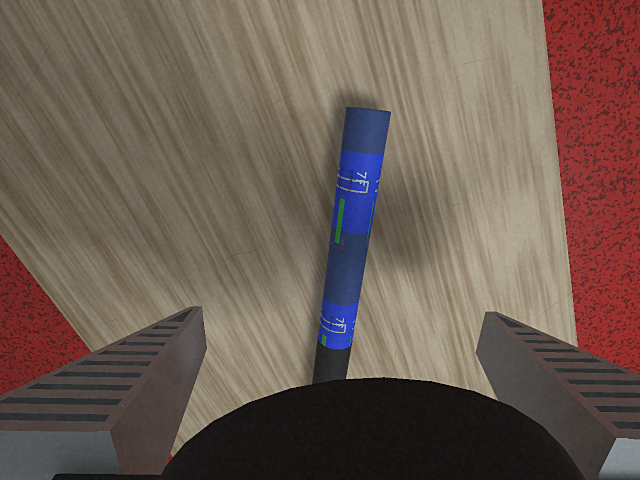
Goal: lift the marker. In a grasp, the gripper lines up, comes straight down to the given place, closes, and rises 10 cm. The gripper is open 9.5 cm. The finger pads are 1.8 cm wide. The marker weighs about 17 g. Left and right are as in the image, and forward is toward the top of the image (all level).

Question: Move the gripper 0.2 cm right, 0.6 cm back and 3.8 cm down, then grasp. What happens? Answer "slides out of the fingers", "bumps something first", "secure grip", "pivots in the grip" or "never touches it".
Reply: secure grip

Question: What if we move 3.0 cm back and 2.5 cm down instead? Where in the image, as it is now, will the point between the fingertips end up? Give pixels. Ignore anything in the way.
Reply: [337, 351]
